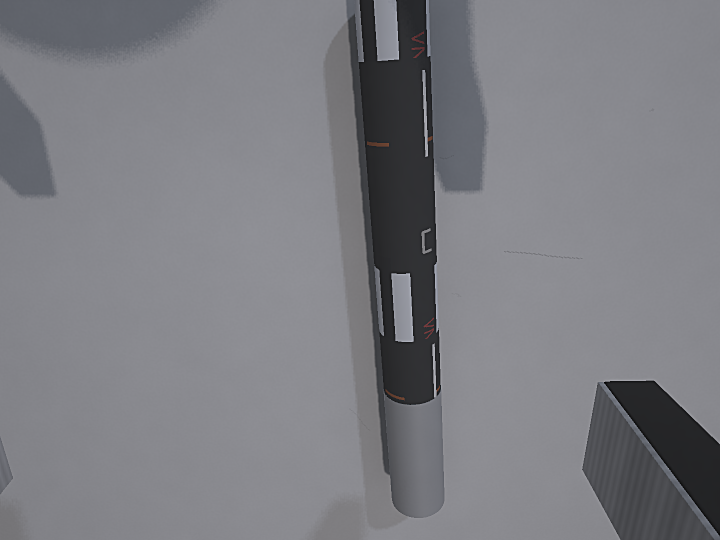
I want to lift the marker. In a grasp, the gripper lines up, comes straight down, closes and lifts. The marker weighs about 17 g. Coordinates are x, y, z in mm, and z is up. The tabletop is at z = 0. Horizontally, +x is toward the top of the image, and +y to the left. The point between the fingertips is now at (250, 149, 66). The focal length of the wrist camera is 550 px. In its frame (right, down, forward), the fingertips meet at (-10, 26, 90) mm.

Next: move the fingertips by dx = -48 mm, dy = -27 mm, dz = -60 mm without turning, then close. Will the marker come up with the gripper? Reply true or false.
true
